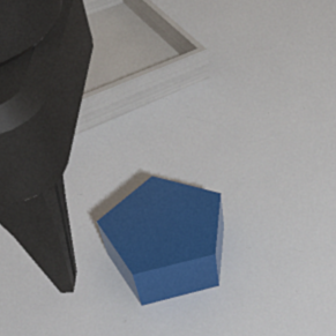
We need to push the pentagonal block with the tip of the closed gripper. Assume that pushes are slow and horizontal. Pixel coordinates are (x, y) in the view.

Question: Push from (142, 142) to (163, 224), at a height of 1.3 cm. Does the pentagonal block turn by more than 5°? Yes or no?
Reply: No
